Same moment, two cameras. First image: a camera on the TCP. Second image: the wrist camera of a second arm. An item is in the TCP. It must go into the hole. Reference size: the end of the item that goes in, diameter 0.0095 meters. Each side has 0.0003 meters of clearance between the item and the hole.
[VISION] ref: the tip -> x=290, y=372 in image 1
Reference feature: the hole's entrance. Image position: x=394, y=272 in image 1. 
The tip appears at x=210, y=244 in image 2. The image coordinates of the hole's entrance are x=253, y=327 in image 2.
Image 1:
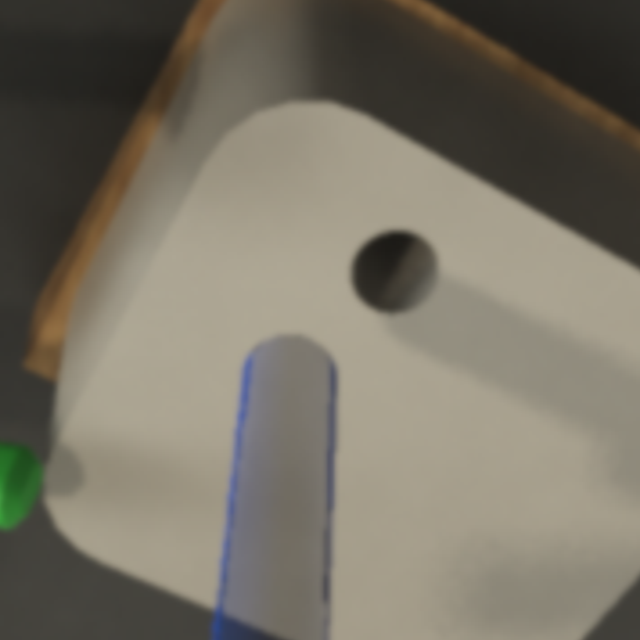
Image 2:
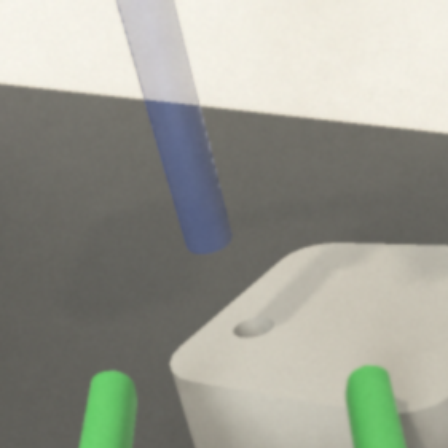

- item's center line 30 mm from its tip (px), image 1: x=277, y=554
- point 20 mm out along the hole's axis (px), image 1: x=406, y=368
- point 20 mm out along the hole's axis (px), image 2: x=236, y=249
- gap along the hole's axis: 26.3 mm
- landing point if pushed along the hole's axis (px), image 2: x=236, y=354
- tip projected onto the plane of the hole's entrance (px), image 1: x=286, y=244
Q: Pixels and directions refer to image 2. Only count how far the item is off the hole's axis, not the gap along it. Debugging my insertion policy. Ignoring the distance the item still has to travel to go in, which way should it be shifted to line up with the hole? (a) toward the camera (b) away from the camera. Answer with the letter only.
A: b
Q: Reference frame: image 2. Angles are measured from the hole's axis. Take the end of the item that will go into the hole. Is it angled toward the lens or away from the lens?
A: Away from the lens
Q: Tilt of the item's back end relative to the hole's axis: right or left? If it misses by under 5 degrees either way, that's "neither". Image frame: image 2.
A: neither
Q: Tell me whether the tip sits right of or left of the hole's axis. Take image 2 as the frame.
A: left
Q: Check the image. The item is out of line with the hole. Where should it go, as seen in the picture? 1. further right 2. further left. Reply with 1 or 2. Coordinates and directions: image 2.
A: 1
